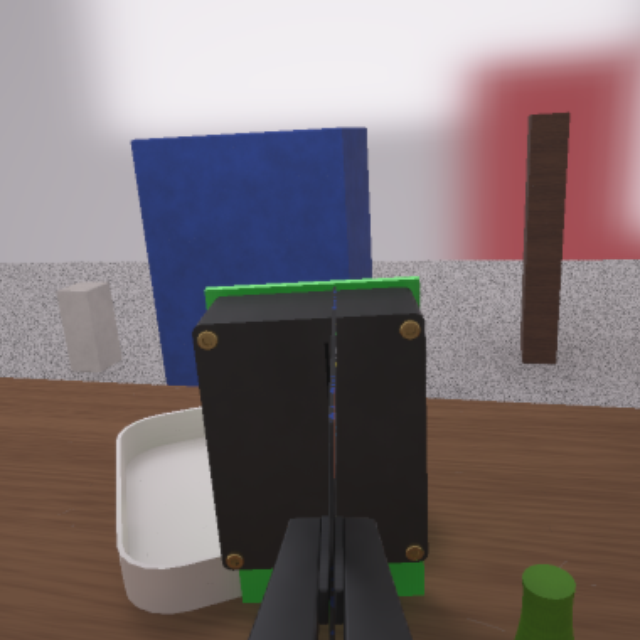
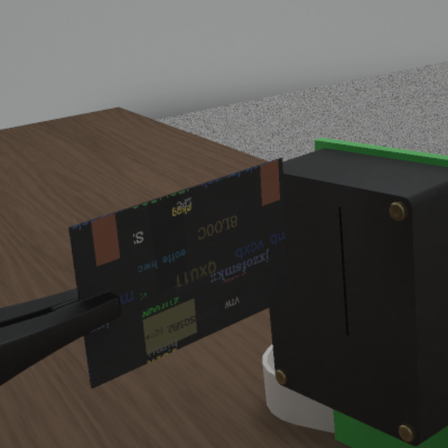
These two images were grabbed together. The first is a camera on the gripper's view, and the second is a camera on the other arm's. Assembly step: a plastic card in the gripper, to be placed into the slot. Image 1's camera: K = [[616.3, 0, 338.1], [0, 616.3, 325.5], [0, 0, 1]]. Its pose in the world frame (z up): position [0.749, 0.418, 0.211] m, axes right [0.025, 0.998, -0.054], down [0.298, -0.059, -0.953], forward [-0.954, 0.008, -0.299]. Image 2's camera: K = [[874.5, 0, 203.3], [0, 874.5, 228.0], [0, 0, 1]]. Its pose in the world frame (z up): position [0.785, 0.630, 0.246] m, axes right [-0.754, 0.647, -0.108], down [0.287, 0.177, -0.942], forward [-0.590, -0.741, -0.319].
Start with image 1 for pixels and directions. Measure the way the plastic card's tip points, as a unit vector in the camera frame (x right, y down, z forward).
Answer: [0.00, -0.30, 0.95]
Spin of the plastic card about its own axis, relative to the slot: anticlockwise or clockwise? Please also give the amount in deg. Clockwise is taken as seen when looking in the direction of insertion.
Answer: Clockwise, 3°
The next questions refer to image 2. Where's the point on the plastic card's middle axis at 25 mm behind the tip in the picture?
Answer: [232, 250]
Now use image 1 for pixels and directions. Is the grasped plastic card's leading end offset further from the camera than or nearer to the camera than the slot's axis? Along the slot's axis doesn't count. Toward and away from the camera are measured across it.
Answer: Nearer
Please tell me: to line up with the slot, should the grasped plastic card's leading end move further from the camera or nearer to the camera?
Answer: Further
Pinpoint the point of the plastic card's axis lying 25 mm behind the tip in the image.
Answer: [334, 411]
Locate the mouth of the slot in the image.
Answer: [330, 414]
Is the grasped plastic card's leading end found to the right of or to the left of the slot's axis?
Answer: Right
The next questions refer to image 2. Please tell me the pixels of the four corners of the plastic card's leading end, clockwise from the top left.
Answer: [281, 161], [283, 161], [288, 295], [287, 294]
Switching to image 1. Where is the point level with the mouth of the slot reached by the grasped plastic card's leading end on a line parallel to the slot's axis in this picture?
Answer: [335, 340]
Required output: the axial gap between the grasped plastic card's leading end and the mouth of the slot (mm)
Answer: 32.0 mm
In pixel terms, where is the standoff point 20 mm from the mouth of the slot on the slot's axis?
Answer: [330, 440]
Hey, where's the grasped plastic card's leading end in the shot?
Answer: [334, 374]
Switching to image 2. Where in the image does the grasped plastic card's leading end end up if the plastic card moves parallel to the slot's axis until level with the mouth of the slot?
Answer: [345, 206]
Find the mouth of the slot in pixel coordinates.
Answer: [343, 272]
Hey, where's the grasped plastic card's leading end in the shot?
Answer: [285, 230]
